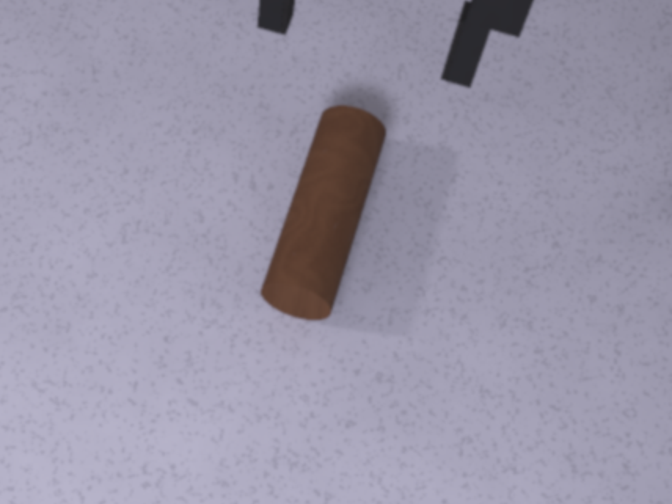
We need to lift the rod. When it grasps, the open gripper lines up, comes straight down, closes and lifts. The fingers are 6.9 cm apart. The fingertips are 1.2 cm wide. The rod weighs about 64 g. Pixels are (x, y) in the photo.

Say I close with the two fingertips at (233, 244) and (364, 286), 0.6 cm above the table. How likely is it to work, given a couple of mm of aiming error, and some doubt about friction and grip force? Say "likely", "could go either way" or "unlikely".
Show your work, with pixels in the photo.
Way in: clear.
The fingers overlap it by 2.9 cm from their tips.
Width at the pads: 3.5 cm
Once gripped, the pads press on it head-on.
Weight: about 64 g
Center of mass: (325, 210), 2.9 cm horizontally from the middle of where it's gripped
The pads can hold that.
Answer: likely
